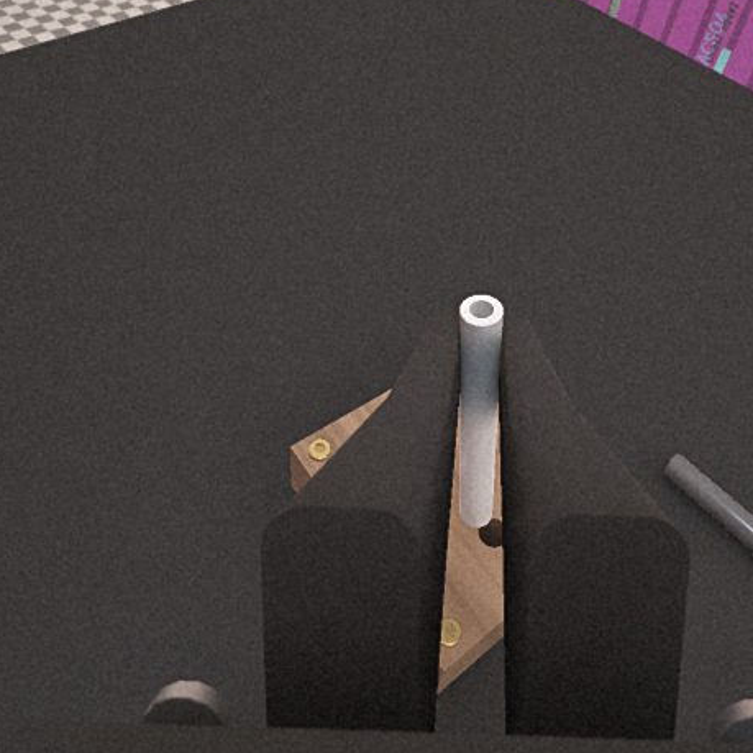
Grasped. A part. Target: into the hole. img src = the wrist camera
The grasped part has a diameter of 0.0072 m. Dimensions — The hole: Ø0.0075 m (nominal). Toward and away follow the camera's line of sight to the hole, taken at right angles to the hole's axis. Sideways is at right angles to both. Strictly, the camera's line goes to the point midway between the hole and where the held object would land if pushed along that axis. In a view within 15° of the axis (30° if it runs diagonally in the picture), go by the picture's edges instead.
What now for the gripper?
Swing the part's back end 9 deg right, pivoting on its leading end. Shift the part 5.4 mm right and 9.4 mm away from the camera. Then slide it straight in.
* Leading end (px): (475, 512)
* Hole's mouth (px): (493, 532)
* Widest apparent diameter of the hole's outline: 31 px
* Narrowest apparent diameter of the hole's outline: 28 px
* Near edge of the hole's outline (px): (488, 546)
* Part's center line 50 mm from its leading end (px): (480, 362)
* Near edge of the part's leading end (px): (470, 526)
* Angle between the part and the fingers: 62 deg
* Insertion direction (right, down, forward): [-0.16, 0.72, 0.68]
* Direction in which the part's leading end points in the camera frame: [-0.02, 0.77, 0.63]
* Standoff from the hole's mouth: 24.5 mm
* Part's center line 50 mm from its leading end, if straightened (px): (521, 381)
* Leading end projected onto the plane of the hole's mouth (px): (459, 558)
